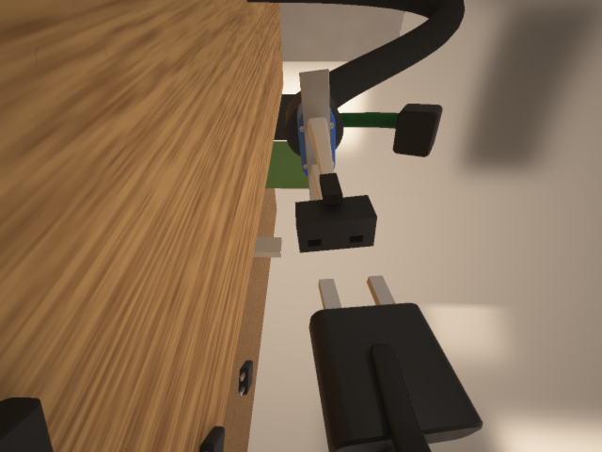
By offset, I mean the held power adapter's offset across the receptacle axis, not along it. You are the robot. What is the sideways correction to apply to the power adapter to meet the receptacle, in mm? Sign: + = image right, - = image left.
-3.0 mm
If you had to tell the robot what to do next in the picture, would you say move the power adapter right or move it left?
I'd say move it left.
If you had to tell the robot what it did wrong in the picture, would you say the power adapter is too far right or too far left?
I'd say it's too far right.
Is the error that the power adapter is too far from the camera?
No
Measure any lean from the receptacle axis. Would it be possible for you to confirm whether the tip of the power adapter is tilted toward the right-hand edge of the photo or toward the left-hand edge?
It is tilted toward the left-hand edge.
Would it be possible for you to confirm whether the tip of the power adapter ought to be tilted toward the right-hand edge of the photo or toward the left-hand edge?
It ought to be tilted toward the right-hand edge.
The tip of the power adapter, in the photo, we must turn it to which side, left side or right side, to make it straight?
right
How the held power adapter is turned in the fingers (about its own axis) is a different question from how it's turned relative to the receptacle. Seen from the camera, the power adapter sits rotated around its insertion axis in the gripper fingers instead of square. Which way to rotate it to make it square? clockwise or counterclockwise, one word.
counterclockwise
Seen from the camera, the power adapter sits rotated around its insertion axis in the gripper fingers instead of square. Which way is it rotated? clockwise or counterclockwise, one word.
clockwise
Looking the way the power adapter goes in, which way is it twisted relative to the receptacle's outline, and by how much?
Clockwise, 9°
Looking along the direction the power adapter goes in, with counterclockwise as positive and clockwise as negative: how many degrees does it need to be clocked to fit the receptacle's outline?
9°
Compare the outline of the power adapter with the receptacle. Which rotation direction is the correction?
Counterclockwise
